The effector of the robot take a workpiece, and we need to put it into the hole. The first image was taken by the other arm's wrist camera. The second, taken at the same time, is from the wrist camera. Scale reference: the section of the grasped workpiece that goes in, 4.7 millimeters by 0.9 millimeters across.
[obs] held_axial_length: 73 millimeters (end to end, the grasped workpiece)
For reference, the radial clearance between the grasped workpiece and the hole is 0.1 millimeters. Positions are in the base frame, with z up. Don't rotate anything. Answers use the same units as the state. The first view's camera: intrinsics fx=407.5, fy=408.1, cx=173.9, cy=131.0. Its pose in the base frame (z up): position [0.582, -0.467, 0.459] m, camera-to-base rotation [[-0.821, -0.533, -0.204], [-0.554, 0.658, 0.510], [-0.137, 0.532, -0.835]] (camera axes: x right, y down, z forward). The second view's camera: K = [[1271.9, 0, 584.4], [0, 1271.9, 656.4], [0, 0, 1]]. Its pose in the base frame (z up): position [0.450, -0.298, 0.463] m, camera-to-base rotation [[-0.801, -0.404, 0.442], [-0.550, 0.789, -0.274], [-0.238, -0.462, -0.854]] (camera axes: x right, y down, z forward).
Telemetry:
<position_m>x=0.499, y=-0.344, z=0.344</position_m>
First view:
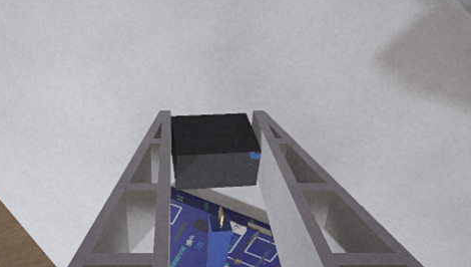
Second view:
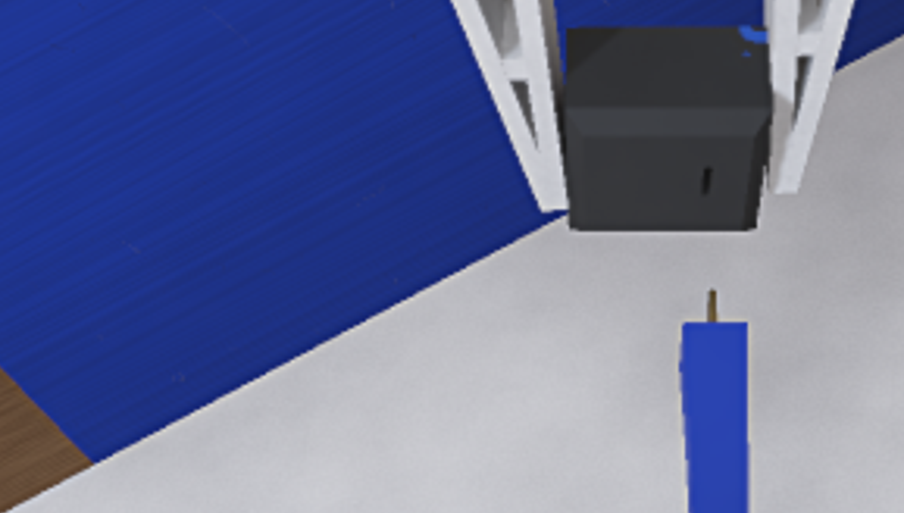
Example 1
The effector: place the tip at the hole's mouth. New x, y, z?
x=0.509, y=-0.360, z=0.345
